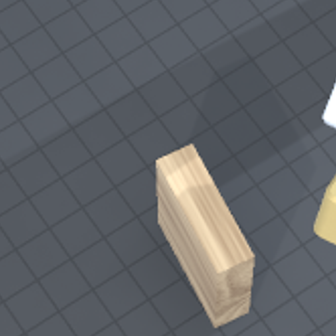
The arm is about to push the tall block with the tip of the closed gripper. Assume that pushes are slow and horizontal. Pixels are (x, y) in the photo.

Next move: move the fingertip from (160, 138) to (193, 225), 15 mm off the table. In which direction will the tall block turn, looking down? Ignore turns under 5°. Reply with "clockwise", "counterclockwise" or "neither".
neither
